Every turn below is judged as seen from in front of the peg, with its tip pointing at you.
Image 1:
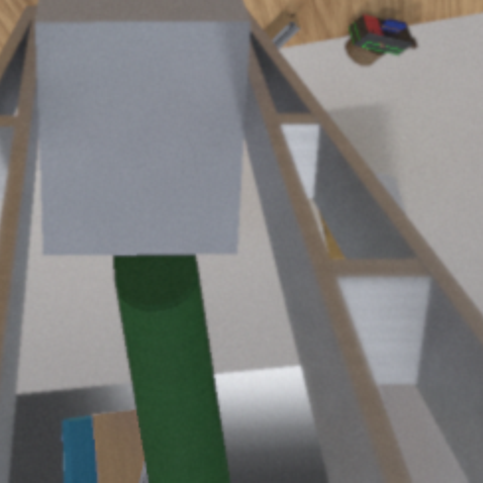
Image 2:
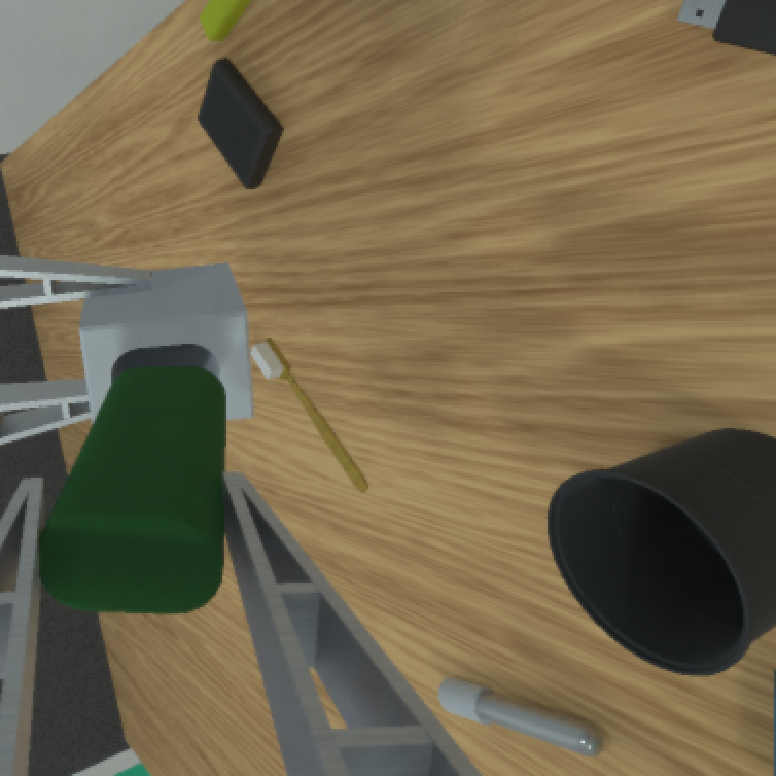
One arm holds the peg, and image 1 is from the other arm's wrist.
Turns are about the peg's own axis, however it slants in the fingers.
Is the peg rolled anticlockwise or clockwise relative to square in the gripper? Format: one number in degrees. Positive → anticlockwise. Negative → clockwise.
-3
